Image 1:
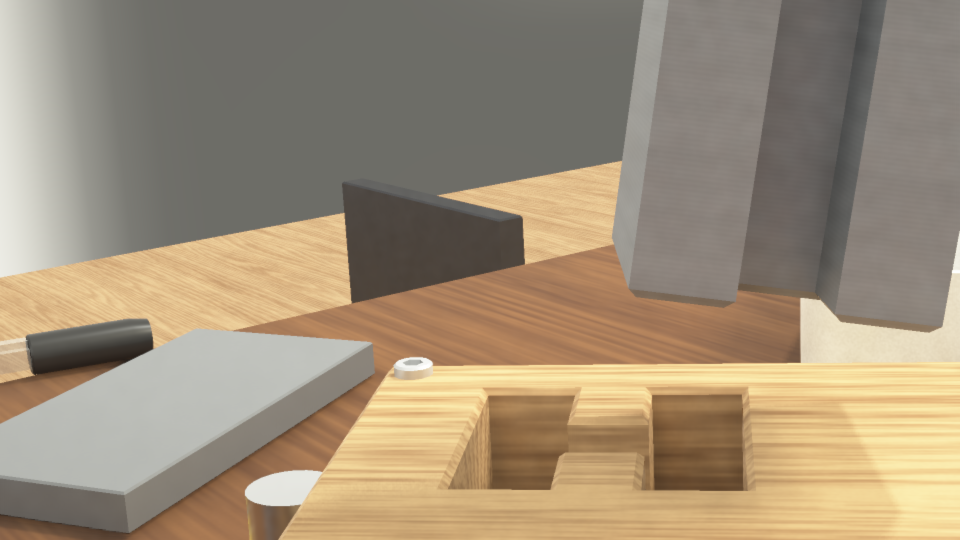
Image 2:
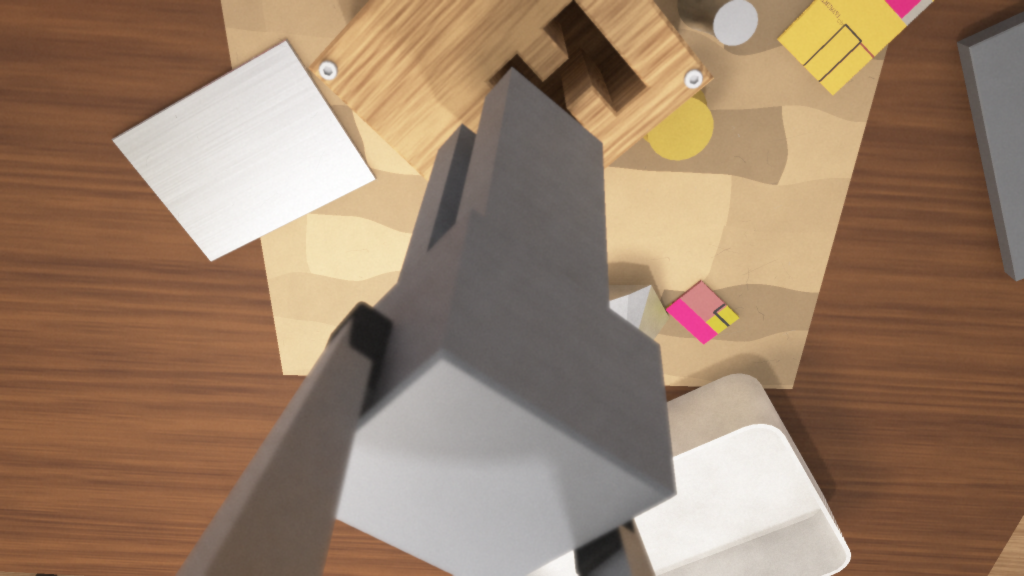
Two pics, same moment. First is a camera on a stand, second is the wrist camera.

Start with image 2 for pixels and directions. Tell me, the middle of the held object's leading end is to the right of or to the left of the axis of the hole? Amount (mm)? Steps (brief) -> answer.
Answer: Tip at [519, 144], hole at [567, 84]
Gap along the axis ≈ 21.8 mm
Pushed straight in, it lands at [519, 124]
Its miss has a component of 51.3 px to the left
Scale that way ≈ 2.81 px/mm
Offset = 51.3 / 2.81 = 18.3 mm
Final answer: left, 18.3 mm

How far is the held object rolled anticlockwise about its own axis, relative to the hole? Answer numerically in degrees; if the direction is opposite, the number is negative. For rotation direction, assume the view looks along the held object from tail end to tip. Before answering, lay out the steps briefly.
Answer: Across its tip, its midline runs from [476, 110] to [560, 176]
Matched to the hole, that would run from [480, 106] to [555, 180]
So it's rolled about 6° anticlockwise
Final answer: 6

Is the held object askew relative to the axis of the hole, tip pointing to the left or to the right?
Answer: right

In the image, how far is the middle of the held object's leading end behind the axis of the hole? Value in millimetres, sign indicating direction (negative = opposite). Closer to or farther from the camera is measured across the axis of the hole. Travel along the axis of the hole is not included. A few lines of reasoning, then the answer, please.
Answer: Image 2: tip at [519, 144], hole at [567, 84]
Image 1: tip at [760, 286], hole at [604, 433]
Let g be the gap along the axis, d the offset away from image 2's camera, and s the offset to the right in image 2
s ≈ -18.2 mm
In image 2 it looks 15.4 mm out along the axis: 0.26 g + 0.96 d + 0.13 s = 15.4
In image 1 it looks 19.5 mm out along the axis: 0.94 g + 0.26 d + 0.23 s = 19.5
Solving: g = 21.7 mm, d = 12.6 mm
Final answer: 12.6

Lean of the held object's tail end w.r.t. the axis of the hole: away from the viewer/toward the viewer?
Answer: away

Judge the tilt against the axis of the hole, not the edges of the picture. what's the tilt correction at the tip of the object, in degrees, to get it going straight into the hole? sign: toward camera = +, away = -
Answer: -9°

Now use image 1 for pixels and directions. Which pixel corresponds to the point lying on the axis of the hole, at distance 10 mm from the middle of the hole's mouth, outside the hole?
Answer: [602, 367]

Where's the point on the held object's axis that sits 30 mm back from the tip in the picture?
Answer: [794, 67]

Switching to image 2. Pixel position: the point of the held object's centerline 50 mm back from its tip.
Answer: [507, 231]

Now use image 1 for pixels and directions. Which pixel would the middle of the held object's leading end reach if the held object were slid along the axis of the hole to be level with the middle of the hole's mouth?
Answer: [761, 436]

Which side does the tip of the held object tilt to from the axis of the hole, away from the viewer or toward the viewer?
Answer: toward

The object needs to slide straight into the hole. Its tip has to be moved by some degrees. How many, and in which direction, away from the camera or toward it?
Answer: 4 degrees, away from the camera.
